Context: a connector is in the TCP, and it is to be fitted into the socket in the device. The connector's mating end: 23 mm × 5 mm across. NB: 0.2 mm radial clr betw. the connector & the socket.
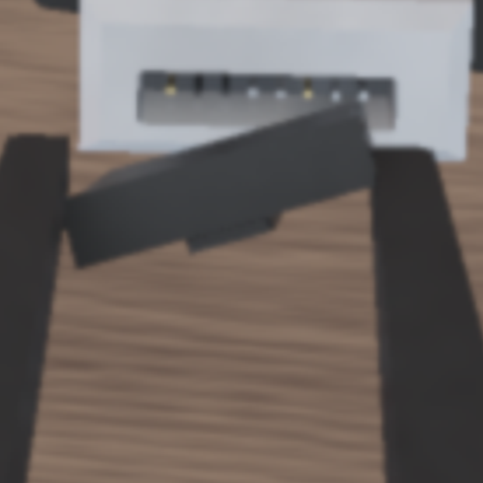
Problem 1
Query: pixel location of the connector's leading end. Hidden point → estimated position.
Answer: (240, 163)

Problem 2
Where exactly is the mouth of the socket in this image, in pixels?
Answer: (266, 101)

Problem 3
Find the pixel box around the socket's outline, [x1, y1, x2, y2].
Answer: [136, 70, 398, 132]

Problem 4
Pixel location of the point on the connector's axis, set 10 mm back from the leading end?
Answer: (228, 179)

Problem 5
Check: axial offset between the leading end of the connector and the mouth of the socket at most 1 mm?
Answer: No

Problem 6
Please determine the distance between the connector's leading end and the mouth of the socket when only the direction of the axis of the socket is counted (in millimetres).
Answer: 9.0

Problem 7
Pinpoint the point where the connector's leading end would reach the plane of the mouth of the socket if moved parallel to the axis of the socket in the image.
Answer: (241, 116)

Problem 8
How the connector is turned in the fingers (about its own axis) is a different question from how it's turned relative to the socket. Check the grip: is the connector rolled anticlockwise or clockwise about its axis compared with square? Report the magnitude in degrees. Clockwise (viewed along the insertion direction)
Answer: 18° anticlockwise

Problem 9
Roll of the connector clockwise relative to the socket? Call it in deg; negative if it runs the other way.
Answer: -19

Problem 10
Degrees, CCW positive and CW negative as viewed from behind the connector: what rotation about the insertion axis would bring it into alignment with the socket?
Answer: -19°

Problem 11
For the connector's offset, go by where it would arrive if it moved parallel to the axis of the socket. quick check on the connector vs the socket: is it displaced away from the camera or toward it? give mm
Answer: away from the camera, 1.6 mm

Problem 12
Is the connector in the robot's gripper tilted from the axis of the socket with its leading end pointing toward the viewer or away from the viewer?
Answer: Away

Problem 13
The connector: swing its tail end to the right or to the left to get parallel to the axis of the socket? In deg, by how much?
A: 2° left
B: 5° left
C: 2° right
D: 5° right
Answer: D

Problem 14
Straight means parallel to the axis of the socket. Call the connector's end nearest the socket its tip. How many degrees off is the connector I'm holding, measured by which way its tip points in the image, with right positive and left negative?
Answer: 5°
